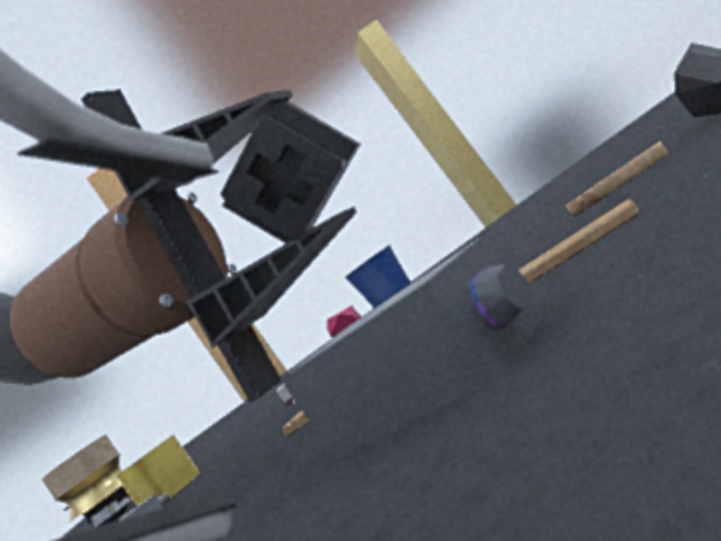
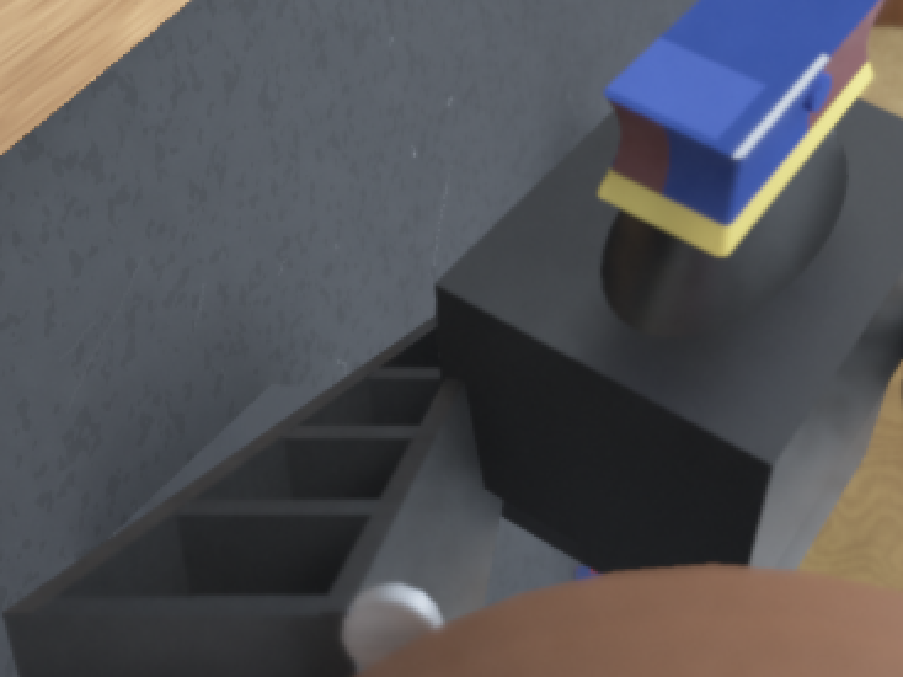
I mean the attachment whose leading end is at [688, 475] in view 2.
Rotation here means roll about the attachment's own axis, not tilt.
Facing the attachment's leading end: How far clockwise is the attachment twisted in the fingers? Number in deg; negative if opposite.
-30

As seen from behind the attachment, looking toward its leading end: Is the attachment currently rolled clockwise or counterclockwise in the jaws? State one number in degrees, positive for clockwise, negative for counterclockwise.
30

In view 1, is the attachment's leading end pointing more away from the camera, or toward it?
toward

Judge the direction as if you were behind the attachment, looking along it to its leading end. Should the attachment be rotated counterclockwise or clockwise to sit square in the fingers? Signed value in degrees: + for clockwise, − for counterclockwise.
-30
